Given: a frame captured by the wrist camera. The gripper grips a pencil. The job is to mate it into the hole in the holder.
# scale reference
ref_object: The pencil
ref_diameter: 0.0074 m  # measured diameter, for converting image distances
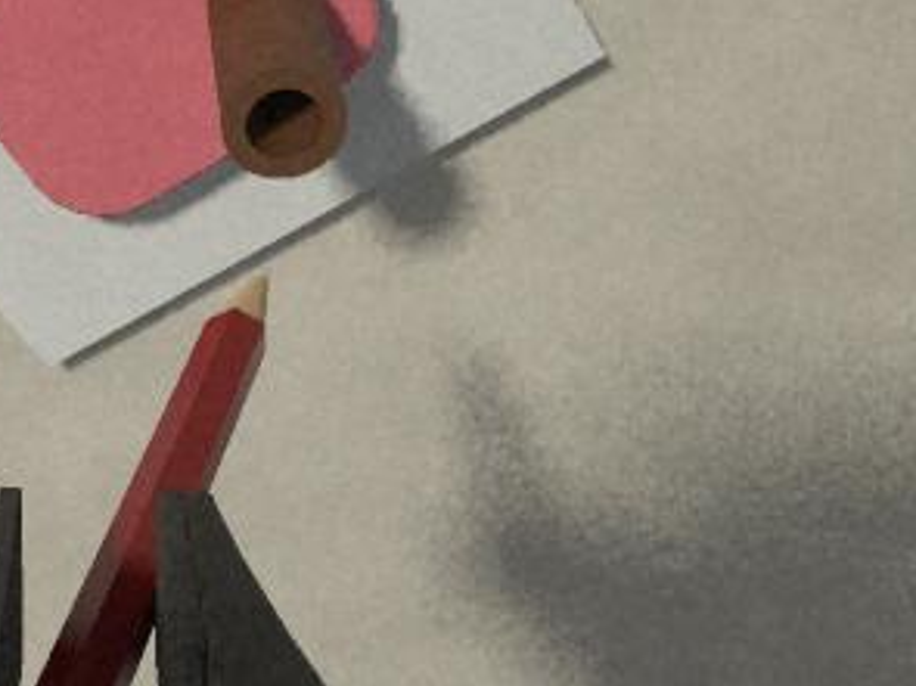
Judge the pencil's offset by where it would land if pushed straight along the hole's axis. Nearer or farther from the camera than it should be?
farther
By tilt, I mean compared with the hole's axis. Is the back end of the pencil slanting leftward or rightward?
It slants leftward.
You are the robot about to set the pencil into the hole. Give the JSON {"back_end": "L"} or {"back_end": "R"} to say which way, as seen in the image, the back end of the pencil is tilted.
{"back_end": "L"}
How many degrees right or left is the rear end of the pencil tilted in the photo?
15° left.
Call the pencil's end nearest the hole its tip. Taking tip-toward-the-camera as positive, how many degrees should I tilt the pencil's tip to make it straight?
7 degrees
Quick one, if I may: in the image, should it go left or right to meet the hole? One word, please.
right
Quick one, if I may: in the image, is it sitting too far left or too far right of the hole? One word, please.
left
